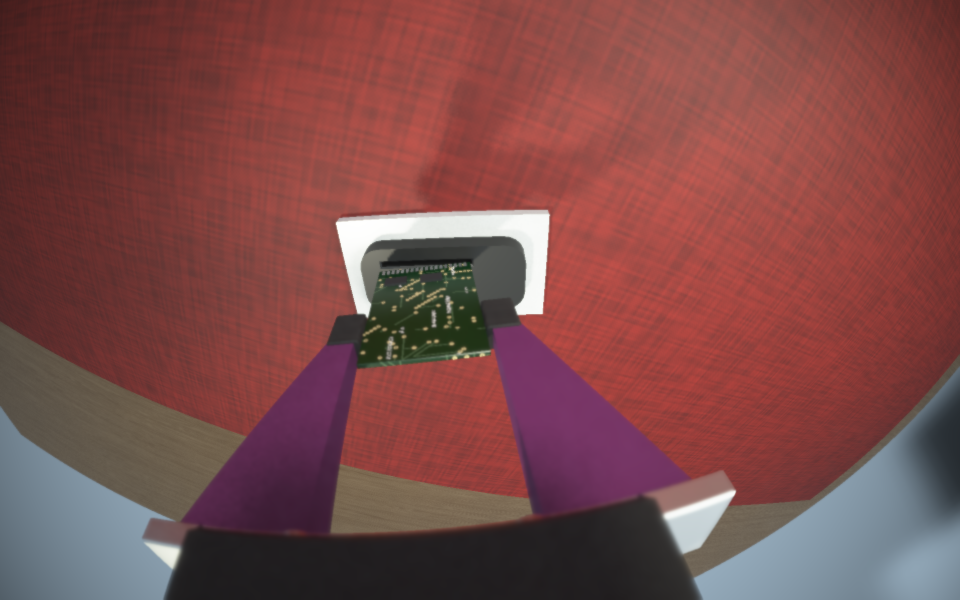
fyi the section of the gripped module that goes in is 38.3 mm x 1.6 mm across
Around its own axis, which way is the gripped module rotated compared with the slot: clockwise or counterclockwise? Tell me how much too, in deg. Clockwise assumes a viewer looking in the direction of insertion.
Counterclockwise, 1.5 degrees
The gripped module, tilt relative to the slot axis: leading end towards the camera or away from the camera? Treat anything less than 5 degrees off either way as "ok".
Away
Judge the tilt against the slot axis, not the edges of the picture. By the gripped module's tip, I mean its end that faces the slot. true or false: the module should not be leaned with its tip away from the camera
true
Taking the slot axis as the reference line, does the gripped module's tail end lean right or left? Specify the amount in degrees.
Right, 3.9 degrees
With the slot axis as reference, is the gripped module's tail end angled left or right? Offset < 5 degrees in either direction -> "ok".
ok
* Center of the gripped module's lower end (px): (424, 268)
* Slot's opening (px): (425, 263)
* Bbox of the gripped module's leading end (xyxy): [379, 261, 470, 275]
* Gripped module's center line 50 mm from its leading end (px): (423, 331)
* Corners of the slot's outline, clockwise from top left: (381, 262), (471, 259), (471, 264), (381, 267)
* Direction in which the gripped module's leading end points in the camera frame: [-0.11, -0.47, 0.88]
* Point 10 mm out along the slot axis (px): (423, 276)
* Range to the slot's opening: 17.7 cm
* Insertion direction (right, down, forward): [0.00, -0.60, 0.80]
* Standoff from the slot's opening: 4 mm
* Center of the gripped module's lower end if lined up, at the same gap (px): (424, 268)
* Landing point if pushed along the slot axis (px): (425, 263)
